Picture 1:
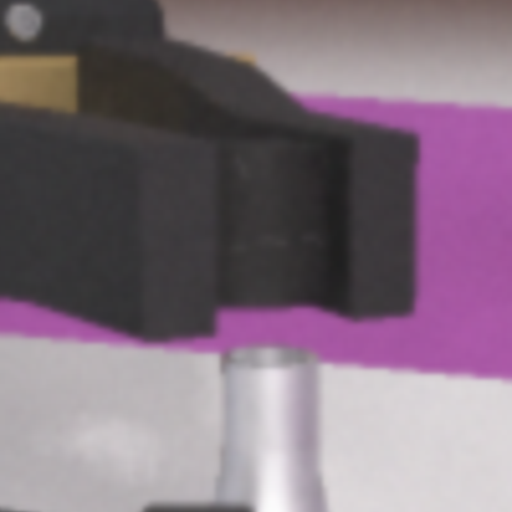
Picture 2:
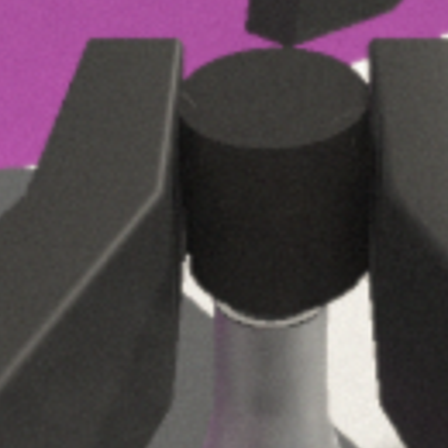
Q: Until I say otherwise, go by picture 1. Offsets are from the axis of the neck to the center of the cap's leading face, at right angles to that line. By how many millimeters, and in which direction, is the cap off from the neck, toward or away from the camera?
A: 2.0 mm away from the camera

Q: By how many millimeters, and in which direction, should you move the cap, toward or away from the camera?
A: 2.0 mm toward the camera

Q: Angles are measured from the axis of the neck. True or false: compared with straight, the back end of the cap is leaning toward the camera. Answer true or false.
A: false

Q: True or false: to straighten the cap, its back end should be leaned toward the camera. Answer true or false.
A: true

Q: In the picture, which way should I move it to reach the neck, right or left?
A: right
